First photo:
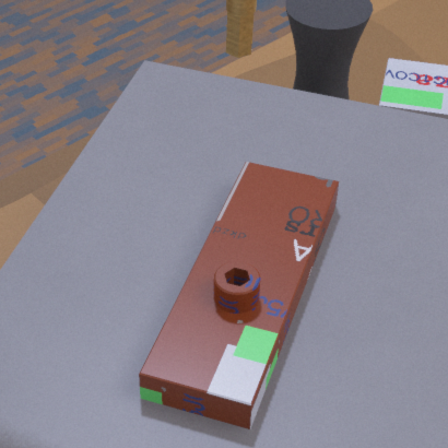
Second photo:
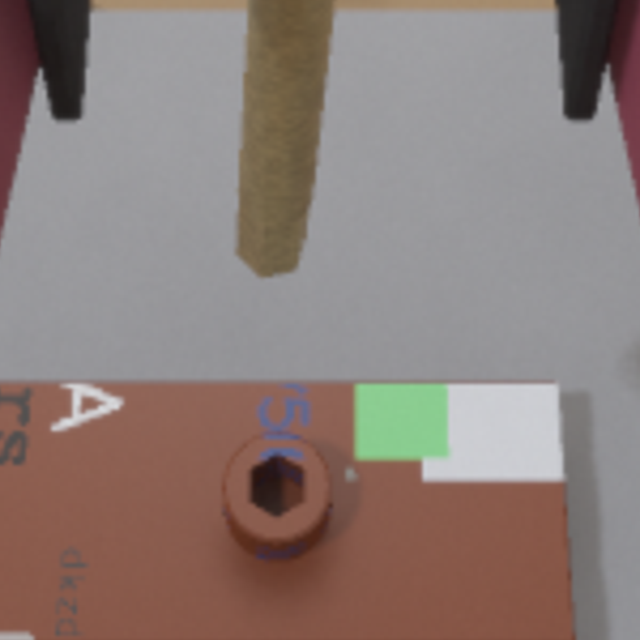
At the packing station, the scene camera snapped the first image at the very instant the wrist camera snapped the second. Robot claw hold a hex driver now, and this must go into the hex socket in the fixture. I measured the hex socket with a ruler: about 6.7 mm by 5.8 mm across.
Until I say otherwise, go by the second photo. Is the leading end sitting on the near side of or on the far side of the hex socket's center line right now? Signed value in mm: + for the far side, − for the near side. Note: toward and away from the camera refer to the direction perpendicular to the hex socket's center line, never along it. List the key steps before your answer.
The second photo: leading end at [270, 248], hex socket at [277, 485]
The first photo: leading end at [238, 50], hex socket at [237, 276]
Let g be the gap along the axis, d the offset away from the second photo's camera, and s the offset to the right in the second photo
s ≈ 0.5 mm
In the second photo it looks 18.0 mm out along the axis: 0.3 g + 0.96 d = 18.0
In the first photo it looks 45.3 mm out along the axis: 0.7 g - 0.15 d - 0.69 s = 45.3
Solving: g = 64.9 mm, d = -1.5 mm
Final answer: -1.5
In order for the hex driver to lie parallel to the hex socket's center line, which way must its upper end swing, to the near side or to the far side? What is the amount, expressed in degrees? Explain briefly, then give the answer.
If it were straight, the hex driver would be seen about 23° from end-on
It's seen about 25° from end-on
Its upper end leans 25 - 23 = 2° to the far side, so its leading end points to the near side
Final answer: near side, 2 deg
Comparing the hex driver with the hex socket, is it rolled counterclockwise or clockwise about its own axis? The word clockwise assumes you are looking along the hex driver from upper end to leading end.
clockwise
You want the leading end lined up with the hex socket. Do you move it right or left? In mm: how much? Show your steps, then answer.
Leading end at [270, 248], hex socket at [277, 485]
Gap along the axis ≈ 64.7 mm
Pushed straight in, it lands at [282, 497]
Its miss has a component of 5.1 px right
Scale that way ≈ 9.56 px/mm
Offset = 5.1 / 9.56 = 0.5 mm
Final answer: left, 0.5 mm
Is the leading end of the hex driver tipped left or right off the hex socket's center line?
left
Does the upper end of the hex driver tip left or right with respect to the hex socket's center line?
right
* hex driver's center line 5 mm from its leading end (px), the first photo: [240, 29]
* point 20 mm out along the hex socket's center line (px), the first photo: [239, 216]
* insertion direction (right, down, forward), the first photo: [0.01, 0.71, 0.70]
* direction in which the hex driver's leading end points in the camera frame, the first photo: [0.00, 0.67, 0.75]
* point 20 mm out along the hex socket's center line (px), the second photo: [273, 420]
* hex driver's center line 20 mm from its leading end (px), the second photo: [280, 129]
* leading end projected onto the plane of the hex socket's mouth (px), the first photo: [231, 277]
